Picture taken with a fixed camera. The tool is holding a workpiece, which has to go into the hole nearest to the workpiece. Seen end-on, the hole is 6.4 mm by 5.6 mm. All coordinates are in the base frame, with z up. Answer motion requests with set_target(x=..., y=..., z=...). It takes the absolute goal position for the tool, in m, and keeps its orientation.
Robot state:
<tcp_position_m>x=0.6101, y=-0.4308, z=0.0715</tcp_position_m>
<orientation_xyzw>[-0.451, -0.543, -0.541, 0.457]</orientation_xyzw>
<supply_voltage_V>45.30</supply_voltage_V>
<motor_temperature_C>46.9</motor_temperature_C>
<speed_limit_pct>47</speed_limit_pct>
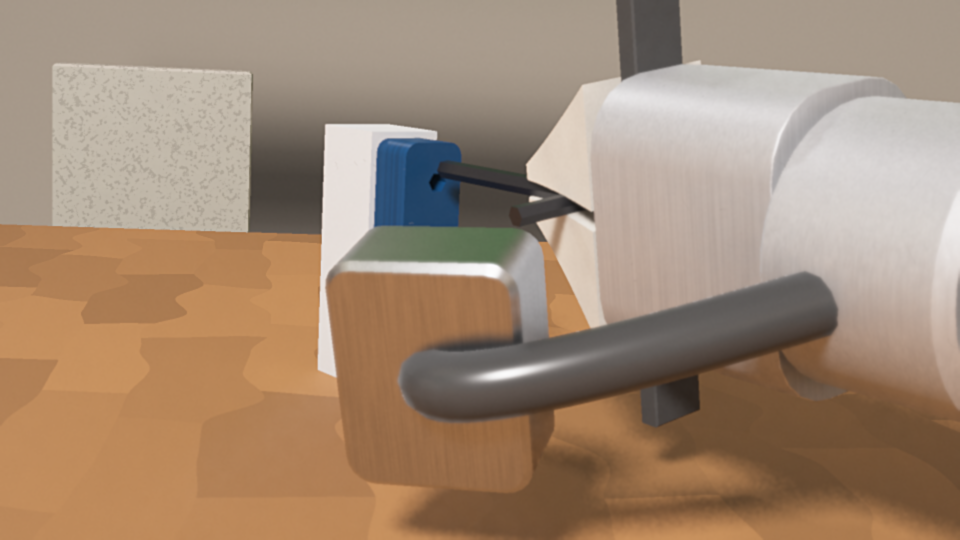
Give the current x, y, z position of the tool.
x=0.6101, y=-0.4308, z=0.0715

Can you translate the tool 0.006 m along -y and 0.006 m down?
set_target(x=0.6101, y=-0.4368, z=0.0655)
